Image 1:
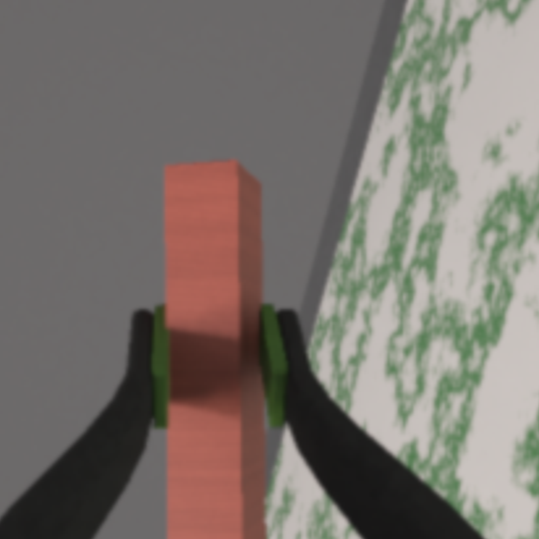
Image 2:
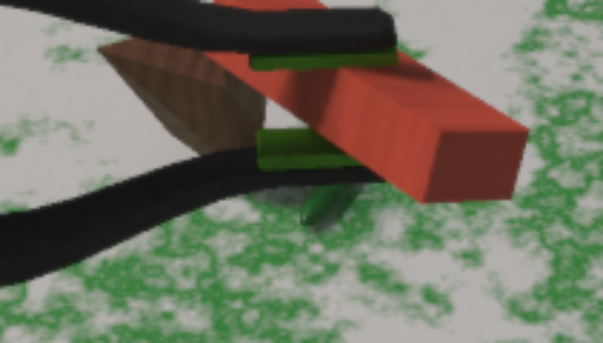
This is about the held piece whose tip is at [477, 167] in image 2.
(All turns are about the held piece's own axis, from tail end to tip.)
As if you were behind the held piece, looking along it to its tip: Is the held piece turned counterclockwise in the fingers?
yes

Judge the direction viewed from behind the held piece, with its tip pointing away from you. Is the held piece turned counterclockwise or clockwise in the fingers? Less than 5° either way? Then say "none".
counterclockwise

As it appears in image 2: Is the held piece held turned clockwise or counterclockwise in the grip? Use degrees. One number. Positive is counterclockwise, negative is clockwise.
-17

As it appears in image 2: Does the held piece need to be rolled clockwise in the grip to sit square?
no
